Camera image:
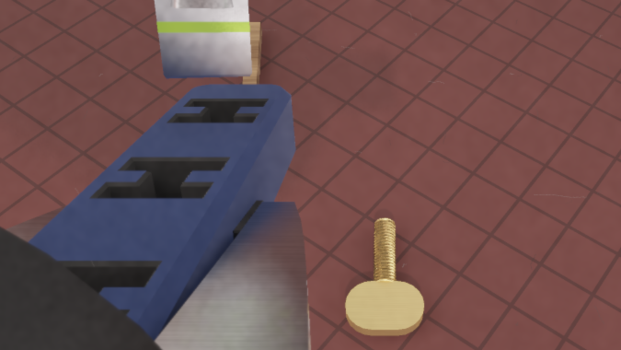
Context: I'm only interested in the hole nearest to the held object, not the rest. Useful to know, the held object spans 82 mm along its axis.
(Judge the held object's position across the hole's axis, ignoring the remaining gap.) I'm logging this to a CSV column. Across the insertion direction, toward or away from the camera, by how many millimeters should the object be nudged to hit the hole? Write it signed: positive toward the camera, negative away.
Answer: -6.5
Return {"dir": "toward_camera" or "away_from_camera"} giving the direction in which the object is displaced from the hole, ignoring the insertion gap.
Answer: {"dir": "toward_camera"}
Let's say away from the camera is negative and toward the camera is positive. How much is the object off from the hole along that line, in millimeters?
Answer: +6.5 mm
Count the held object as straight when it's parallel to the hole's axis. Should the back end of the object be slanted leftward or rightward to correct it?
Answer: It should be slanted leftward.
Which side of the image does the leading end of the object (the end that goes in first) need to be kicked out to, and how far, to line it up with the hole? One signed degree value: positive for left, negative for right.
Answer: -3°
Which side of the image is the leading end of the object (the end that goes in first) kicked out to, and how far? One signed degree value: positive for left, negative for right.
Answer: 3°
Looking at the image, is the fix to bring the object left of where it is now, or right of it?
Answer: The fix is to bring it right.
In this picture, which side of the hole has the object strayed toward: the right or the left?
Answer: It has strayed toward the left.
